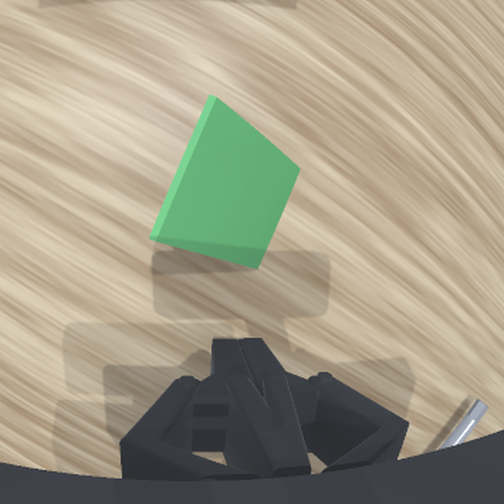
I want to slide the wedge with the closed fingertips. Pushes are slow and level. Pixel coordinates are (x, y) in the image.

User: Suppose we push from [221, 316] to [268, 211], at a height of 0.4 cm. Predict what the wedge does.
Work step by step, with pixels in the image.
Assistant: In the image, it goes mostly up.
The center of mass is at [219, 189].
The push's line passes right of the center of mass.
Pushing up, right of the center of mass, turns it counterclockwise.
Answer: It slides, and turns counterclockwise by about 40° (seen from above).
